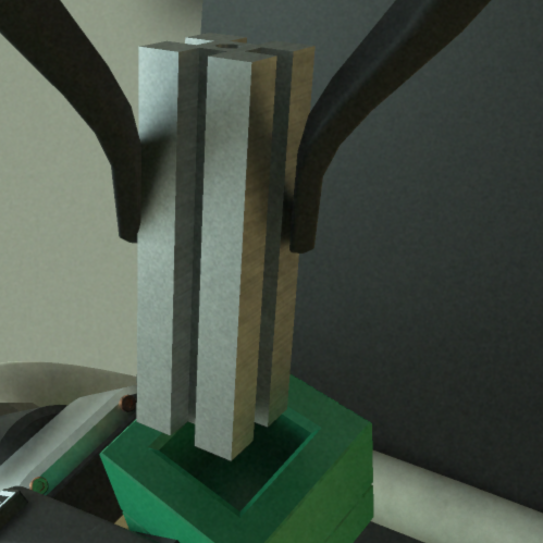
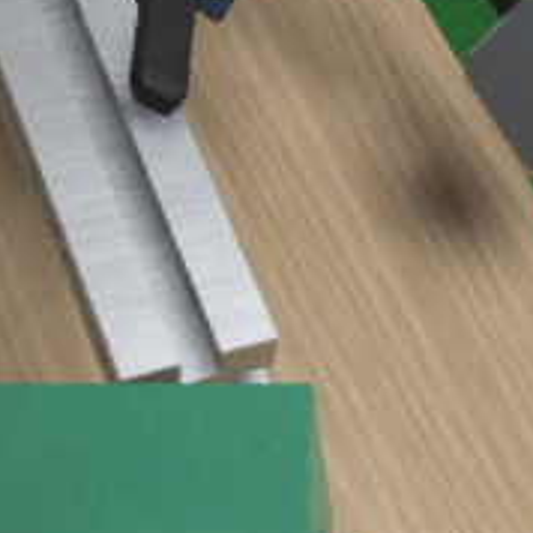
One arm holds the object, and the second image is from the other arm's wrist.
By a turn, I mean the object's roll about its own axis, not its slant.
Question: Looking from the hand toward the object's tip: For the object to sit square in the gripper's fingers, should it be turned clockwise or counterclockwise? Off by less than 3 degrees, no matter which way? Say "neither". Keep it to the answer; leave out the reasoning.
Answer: Counterclockwise

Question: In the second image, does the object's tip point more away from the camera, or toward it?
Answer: Toward

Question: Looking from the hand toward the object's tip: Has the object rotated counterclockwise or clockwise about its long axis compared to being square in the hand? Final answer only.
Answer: Clockwise
